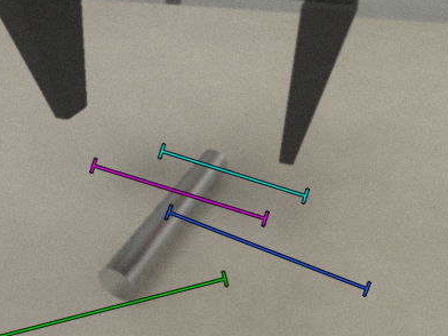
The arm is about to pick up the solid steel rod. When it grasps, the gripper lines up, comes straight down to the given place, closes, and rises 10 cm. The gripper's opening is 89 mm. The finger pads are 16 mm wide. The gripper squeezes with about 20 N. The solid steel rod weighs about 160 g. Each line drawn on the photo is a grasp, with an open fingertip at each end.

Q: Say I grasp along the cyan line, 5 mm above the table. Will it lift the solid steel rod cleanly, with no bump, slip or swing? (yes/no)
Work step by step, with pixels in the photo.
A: Open fingertips: [161, 151] and [305, 196]
Way in: clear.
The fingers overlap it by 12 mm from their tips.
Width at the pads: 16 mm
Once gripped, the pads press on it head-on.
Weight: about 160 g
Center of mass: [174, 211], 45 mm horizontally from the middle of where it's gripped
The pads can hold that.
Answer: yes
